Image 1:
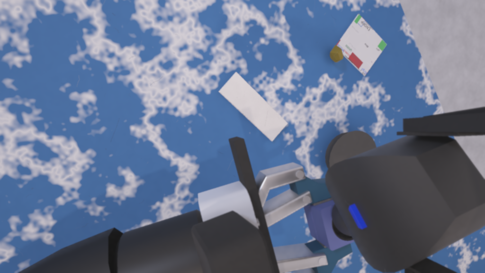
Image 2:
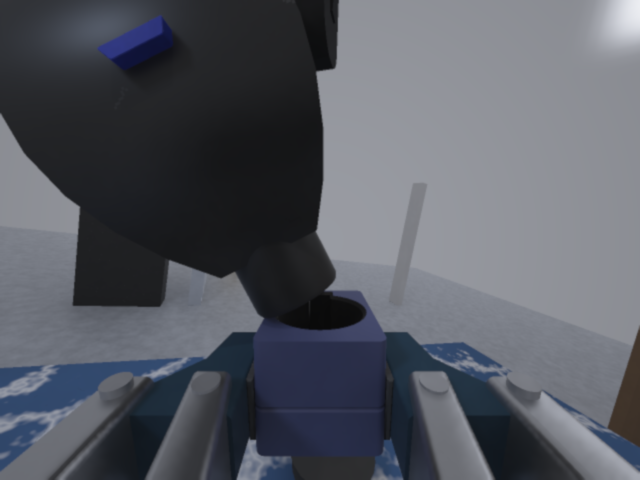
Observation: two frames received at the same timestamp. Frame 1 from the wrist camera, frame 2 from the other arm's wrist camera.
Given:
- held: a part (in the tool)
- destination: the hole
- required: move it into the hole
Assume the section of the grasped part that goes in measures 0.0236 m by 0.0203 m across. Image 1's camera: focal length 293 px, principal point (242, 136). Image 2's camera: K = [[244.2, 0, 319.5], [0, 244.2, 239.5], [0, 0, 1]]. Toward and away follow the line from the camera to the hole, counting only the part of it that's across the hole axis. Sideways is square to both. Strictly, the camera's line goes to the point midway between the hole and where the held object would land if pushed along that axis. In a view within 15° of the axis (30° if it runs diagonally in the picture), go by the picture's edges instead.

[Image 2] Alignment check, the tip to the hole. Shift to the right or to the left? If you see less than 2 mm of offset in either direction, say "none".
Right
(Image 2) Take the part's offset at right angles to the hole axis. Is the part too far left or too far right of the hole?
left
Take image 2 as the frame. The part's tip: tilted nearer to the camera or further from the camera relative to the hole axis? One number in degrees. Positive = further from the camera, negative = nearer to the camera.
-1
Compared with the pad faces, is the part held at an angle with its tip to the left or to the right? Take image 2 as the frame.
Right
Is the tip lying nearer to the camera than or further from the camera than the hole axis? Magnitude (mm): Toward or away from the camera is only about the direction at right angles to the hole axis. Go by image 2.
Nearer, 2.4 mm
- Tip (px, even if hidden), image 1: (348, 217)
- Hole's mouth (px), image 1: (349, 221)
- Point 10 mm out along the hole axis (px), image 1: (360, 226)
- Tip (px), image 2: (299, 293)
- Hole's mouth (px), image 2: (320, 309)
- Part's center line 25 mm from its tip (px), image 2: (248, 197)
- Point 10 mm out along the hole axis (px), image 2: (320, 269)
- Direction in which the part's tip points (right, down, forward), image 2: [0.45, 0.89, 0.08]
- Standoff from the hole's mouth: 4.7 mm
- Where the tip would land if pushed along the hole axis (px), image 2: (299, 313)
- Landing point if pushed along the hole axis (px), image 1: (343, 214)
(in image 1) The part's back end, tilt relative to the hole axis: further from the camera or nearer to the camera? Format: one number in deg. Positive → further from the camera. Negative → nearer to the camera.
-19
